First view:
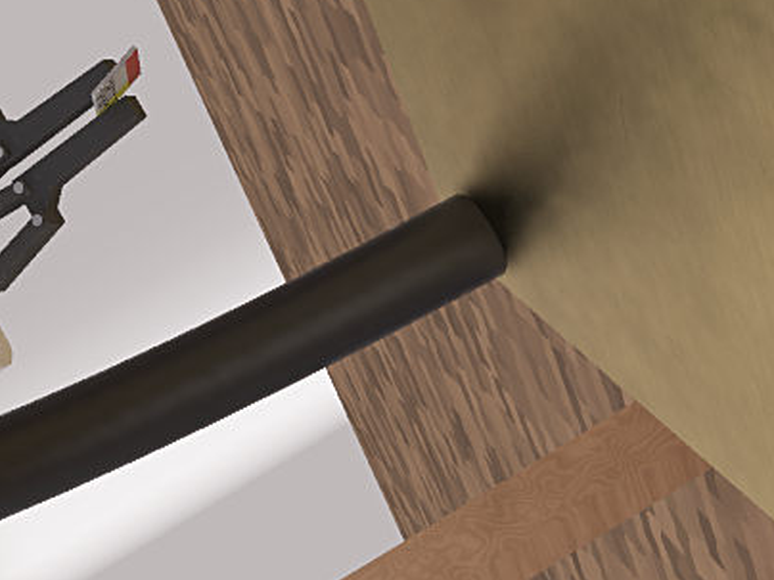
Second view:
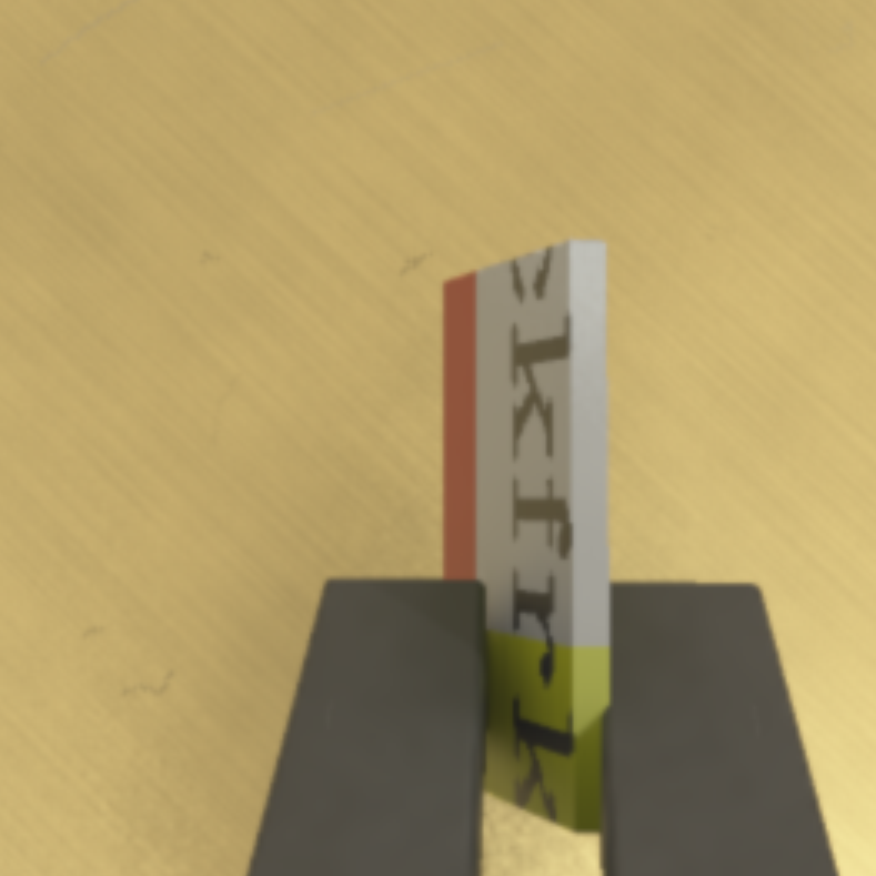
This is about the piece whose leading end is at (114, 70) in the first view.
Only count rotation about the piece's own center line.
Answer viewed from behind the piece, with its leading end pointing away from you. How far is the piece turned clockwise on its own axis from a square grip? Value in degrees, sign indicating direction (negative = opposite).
19.6
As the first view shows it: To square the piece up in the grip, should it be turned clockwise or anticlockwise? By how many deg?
Clockwise, 19.6 degrees
